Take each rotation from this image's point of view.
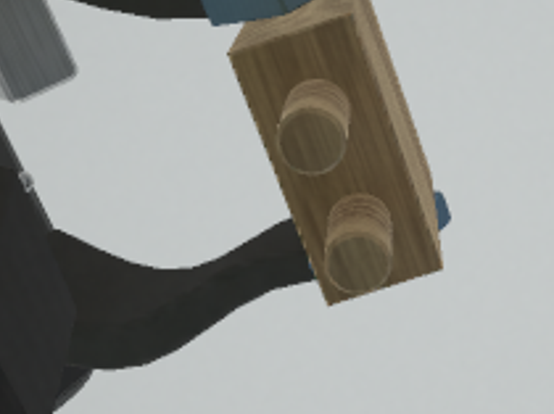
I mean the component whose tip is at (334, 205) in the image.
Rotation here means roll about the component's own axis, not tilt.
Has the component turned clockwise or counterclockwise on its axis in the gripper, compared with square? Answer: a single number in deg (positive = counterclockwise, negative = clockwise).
0.3
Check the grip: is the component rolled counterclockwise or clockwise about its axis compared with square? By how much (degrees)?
0.3° counterclockwise
